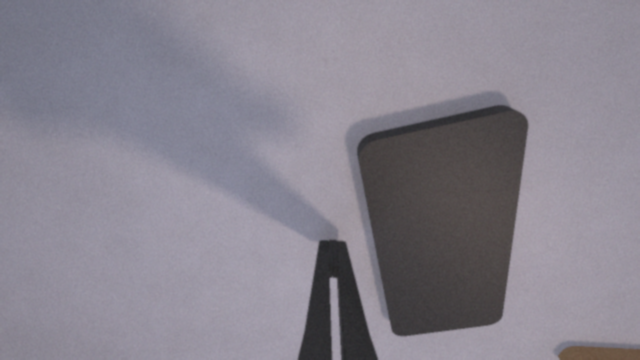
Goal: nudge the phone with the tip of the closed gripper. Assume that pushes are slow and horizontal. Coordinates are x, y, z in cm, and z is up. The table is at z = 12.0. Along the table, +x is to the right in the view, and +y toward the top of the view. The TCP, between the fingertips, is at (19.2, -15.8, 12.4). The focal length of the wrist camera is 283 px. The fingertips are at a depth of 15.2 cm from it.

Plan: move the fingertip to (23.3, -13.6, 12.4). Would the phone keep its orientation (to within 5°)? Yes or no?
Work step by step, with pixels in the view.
The push goes from (332, 245) to (414, 212).
In the view, it goes mostly right.
The center of mass is at (440, 247).
The push's line passes above the center of mass.
Pushing right, above the center of mass, turns it clockwise.
Answer: No

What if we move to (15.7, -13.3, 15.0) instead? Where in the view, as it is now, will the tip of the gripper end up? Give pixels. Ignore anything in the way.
(249, 243)
